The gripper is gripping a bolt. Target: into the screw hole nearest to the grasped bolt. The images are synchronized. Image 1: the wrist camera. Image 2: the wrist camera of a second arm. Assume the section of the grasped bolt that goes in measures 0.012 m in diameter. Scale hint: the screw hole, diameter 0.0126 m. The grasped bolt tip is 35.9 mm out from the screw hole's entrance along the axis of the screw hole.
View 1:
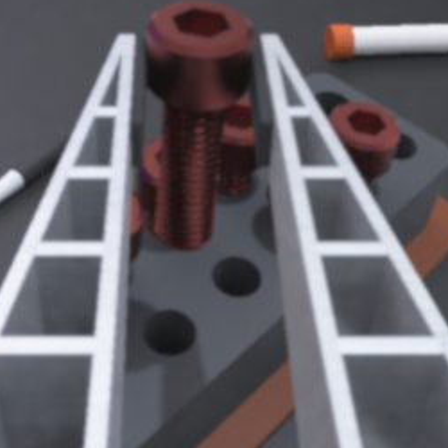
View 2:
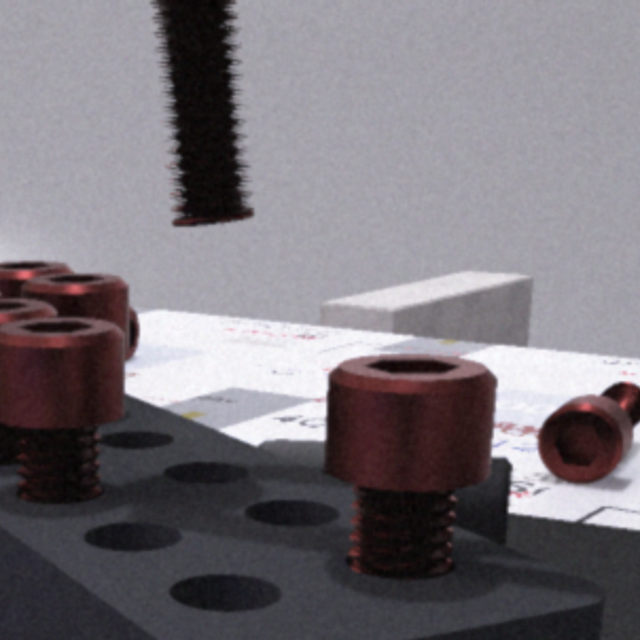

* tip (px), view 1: [184, 232]
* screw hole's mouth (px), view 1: [169, 332]
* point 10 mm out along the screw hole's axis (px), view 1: [172, 306]
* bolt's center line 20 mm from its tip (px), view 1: [190, 156]
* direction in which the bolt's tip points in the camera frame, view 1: [-0.05, 0.82, 0.57]
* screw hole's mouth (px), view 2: [205, 472]
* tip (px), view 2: [213, 221]
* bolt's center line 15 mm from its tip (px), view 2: [203, 109]
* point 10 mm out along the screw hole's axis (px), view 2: [206, 405]
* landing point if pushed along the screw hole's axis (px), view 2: [209, 471]
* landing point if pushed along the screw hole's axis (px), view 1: [172, 333]
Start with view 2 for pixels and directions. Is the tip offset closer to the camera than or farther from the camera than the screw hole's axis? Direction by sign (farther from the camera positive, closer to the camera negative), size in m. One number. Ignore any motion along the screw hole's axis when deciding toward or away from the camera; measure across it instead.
0.001
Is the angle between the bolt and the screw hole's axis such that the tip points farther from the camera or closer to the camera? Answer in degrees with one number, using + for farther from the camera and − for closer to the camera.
-1
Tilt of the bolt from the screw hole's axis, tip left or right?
right
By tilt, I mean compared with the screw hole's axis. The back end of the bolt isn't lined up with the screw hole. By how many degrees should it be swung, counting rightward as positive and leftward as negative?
+6°
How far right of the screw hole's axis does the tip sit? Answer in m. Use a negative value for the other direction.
0.001
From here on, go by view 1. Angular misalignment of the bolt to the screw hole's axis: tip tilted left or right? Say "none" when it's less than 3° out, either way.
none
